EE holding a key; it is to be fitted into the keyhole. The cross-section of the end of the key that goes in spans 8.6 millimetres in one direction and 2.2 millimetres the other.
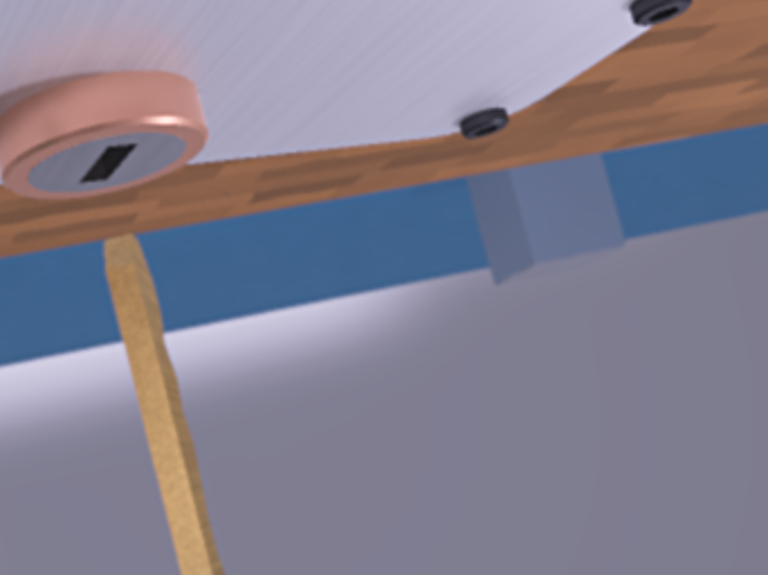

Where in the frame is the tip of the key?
(121, 240)
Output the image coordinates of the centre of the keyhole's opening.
(107, 163)
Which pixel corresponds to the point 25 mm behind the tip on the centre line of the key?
(198, 544)
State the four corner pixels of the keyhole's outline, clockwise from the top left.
(107, 145), (138, 142), (107, 179), (77, 182)
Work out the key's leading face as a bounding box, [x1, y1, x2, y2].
[104, 233, 137, 246]
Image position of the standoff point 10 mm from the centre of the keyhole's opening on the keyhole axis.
(133, 269)
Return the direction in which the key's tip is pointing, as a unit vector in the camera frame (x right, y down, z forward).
[-0.25, -0.97, 0.06]
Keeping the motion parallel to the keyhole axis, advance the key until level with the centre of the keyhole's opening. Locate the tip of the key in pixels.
(91, 121)
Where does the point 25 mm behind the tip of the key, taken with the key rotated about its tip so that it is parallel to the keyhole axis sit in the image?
(197, 545)
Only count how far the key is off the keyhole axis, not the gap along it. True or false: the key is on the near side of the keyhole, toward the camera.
True
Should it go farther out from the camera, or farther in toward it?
Farther out from the camera, 12 mm.
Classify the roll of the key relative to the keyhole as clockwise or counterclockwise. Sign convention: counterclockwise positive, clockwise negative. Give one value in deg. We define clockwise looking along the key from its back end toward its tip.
30
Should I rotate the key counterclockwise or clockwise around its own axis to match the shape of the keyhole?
clockwise
